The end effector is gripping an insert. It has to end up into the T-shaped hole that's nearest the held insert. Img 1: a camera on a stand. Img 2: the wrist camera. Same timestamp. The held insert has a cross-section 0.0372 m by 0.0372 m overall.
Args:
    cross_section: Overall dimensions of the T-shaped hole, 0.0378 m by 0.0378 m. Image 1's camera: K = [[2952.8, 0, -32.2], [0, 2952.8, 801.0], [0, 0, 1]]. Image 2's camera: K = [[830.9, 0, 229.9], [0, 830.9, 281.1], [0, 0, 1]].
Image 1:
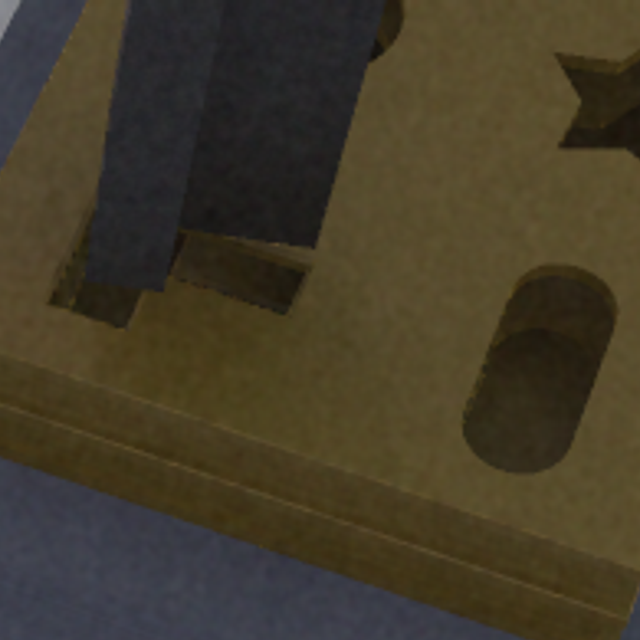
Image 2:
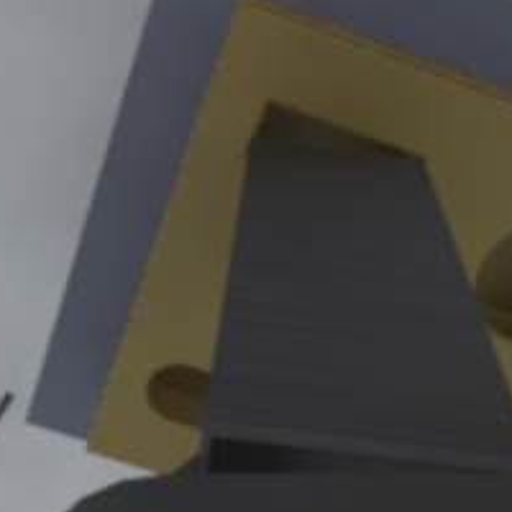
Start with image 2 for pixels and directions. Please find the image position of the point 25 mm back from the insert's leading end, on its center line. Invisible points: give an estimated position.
(326, 276)
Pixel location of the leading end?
(323, 224)
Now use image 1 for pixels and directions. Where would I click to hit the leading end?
(206, 210)
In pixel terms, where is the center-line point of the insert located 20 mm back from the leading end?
(223, 135)
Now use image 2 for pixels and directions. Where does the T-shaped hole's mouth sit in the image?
(314, 204)
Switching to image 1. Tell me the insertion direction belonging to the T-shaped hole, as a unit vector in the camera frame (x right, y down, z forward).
[-0.02, 0.46, 0.89]
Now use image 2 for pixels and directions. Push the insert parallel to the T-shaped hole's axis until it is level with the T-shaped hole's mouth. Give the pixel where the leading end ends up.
(321, 210)
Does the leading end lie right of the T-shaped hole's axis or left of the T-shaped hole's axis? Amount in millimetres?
1.3 mm right
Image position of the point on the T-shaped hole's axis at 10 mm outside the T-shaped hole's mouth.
(317, 220)
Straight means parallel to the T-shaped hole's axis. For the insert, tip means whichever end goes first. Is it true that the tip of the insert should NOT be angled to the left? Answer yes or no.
no
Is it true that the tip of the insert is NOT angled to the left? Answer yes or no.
yes
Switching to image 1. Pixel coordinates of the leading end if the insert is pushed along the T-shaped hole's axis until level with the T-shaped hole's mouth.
(201, 244)
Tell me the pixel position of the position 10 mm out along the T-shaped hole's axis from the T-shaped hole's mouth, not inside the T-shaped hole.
(198, 213)
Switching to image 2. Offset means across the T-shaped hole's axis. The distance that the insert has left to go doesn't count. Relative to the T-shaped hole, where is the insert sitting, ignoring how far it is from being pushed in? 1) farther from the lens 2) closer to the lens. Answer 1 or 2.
1
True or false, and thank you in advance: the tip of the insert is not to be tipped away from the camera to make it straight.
False
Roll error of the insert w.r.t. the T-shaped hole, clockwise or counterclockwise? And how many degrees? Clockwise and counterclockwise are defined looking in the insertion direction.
14° counterclockwise
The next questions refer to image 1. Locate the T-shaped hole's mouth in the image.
(192, 251)
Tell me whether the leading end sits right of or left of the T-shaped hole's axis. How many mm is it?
1.4 mm right
